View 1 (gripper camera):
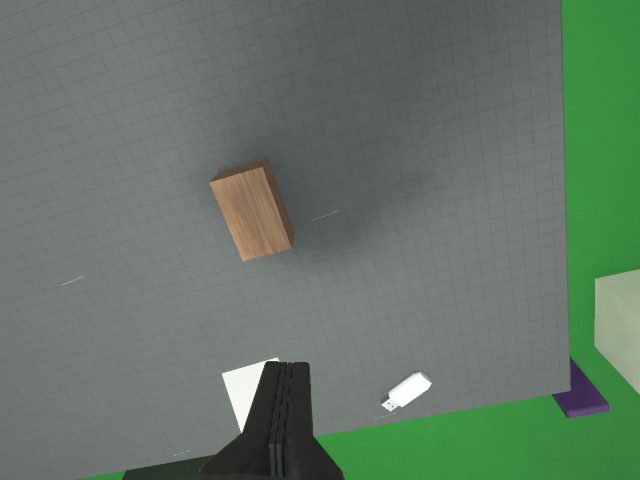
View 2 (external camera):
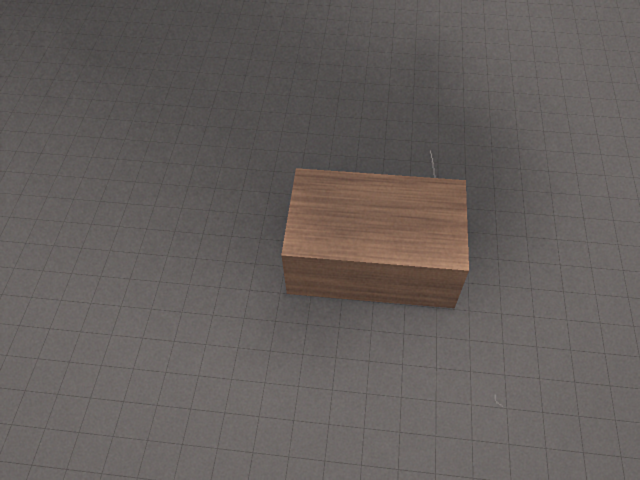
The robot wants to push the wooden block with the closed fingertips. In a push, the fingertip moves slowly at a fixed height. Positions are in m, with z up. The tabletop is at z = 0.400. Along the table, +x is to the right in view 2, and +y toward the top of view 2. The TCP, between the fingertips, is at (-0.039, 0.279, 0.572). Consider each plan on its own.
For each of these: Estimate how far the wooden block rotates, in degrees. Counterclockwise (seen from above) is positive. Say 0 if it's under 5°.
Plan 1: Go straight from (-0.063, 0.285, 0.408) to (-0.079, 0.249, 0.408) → 36
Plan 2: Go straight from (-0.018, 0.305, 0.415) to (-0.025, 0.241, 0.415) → -33
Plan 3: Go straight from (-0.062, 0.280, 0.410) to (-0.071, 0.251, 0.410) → 32
